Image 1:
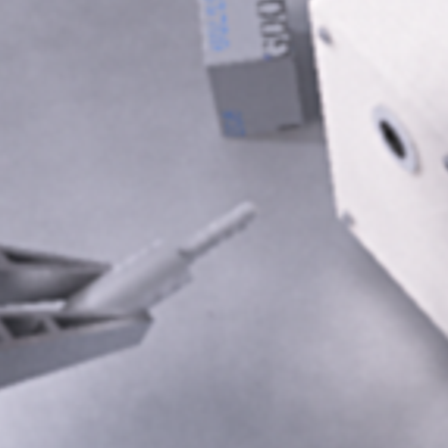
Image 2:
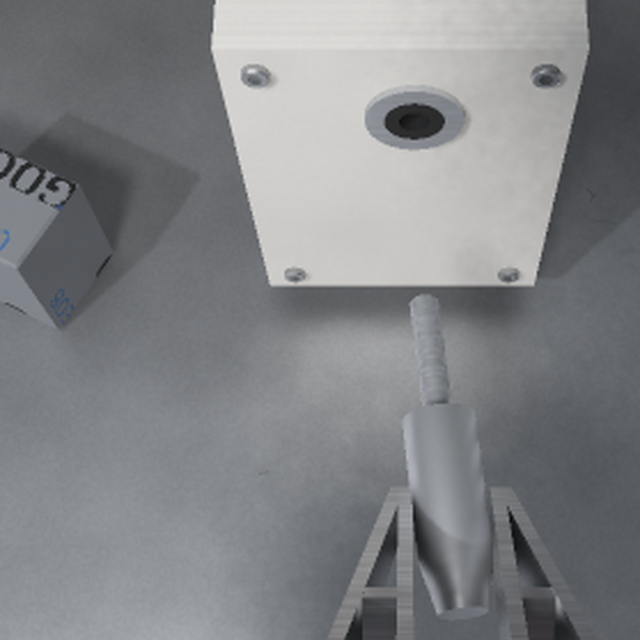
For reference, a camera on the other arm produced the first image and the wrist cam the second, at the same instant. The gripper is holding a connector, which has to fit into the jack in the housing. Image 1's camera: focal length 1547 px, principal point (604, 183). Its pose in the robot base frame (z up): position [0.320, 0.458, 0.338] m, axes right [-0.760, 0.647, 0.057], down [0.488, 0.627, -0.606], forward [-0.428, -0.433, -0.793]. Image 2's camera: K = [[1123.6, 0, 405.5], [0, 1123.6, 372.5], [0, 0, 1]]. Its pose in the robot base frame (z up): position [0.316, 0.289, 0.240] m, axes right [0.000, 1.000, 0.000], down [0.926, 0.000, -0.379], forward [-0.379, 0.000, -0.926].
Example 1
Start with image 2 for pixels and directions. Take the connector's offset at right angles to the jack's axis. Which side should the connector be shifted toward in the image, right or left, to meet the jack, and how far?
Left, 1.2 mm
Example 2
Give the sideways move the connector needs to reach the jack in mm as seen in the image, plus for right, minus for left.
-1.2 mm
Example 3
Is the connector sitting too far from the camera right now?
No
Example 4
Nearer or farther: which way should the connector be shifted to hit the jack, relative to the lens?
Farther
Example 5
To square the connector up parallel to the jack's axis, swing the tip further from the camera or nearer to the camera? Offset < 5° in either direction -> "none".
none
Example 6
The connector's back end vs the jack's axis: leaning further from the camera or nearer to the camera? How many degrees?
Nearer, 3°
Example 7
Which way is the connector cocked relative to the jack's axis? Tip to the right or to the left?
Left
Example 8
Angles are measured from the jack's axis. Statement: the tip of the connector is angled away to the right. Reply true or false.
false
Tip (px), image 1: (254, 209)
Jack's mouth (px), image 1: (392, 139)
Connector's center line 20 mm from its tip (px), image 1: (166, 266)
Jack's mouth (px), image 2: (414, 121)
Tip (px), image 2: (423, 299)
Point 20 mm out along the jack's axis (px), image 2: (414, 236)
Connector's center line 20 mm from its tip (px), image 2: (440, 432)
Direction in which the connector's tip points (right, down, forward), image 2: [-0.10, -0.90, 0.42]
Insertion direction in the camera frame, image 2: [0.00, -0.93, 0.38]
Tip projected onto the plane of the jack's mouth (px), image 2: (422, 104)
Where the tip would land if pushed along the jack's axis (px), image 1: (395, 128)
